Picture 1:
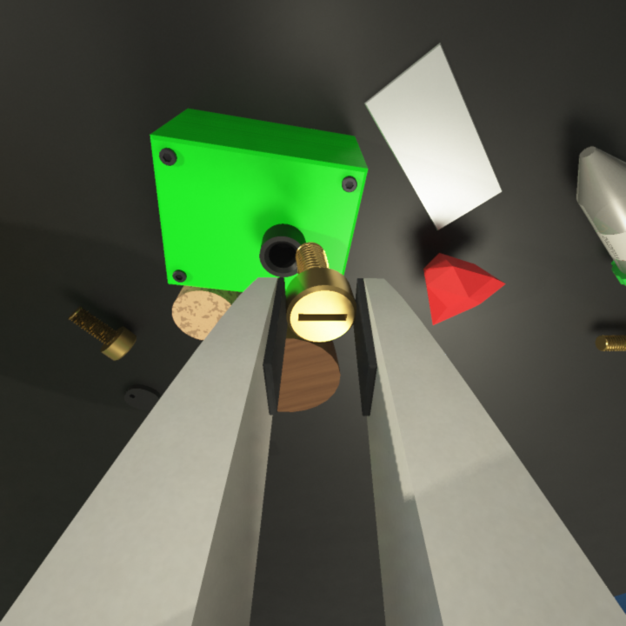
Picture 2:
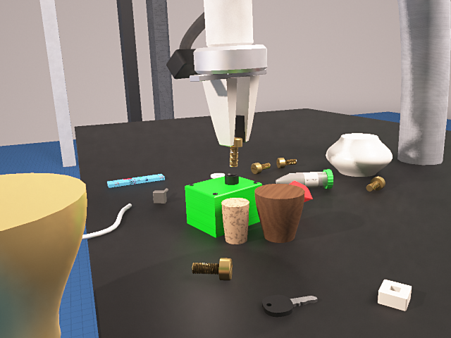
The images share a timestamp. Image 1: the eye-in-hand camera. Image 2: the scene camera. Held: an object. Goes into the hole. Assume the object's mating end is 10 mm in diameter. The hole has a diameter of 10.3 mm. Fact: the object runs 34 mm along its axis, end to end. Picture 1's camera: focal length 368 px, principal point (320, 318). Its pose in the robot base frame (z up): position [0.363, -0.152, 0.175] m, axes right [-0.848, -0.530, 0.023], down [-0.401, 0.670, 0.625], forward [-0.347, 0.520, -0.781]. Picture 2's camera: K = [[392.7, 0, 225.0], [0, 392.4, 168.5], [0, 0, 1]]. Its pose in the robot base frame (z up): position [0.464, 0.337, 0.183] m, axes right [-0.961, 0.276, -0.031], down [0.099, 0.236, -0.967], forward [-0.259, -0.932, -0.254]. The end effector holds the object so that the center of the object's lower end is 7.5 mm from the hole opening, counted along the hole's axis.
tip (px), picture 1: (310, 254)
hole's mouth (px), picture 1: (282, 257)
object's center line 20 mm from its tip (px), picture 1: (316, 287)
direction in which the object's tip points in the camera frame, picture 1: [-0.12, -0.62, 0.78]
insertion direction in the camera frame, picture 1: [-0.02, -0.62, 0.78]
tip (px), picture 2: (233, 166)
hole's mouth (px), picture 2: (231, 174)
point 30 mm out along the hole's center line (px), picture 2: (230, 150)
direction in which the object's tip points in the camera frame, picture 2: [-0.03, 0.98, 0.19]
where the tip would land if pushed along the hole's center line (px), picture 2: (233, 172)
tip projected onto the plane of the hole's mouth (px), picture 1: (310, 244)
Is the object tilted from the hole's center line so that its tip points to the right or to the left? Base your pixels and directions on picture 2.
left
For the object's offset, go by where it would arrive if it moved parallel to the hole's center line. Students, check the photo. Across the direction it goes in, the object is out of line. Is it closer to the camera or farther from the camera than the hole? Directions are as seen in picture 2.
Farther
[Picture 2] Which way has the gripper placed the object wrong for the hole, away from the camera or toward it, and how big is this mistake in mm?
Away from the camera, 11 mm.
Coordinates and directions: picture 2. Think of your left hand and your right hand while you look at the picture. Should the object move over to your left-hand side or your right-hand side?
It should move over to the left-hand side.
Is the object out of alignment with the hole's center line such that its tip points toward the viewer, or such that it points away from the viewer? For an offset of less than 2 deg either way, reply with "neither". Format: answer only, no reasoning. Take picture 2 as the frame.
toward
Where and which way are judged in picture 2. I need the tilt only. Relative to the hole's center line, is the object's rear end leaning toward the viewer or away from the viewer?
away
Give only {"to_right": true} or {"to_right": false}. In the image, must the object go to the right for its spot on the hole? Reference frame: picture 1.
{"to_right": false}
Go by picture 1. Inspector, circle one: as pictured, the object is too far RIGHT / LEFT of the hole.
Right
